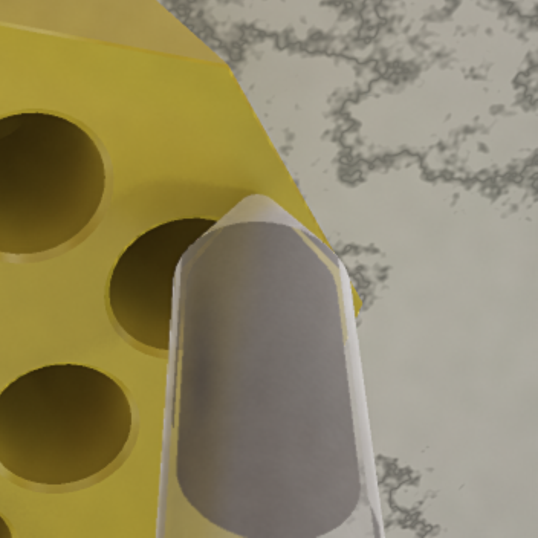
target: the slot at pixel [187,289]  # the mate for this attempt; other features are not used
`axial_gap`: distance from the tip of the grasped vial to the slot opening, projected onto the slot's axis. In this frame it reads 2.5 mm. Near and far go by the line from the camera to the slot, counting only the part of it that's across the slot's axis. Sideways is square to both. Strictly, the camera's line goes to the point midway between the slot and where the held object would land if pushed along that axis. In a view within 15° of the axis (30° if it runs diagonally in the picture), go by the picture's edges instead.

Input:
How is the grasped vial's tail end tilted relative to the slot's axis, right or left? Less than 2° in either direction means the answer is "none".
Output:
left

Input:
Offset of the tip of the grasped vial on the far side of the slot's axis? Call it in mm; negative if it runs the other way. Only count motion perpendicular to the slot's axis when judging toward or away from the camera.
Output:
-6.9

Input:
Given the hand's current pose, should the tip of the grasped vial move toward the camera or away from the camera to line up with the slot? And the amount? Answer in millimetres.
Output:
away, 6.9 mm

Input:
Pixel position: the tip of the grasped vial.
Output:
(257, 210)

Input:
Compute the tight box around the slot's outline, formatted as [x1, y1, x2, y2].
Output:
[111, 221, 263, 353]

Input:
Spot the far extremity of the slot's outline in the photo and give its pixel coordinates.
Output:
(226, 339)

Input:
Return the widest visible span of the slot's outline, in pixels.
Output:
155 px

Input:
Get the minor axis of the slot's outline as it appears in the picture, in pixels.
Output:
128 px

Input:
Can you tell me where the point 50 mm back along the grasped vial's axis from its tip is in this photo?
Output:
(264, 427)

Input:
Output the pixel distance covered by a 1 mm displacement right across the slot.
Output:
6.1

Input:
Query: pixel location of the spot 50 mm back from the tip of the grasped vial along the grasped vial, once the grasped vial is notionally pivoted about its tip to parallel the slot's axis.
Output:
(419, 393)

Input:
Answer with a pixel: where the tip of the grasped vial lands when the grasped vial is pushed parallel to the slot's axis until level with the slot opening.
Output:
(251, 203)

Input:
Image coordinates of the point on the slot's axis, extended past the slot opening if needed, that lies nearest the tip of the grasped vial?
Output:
(192, 296)
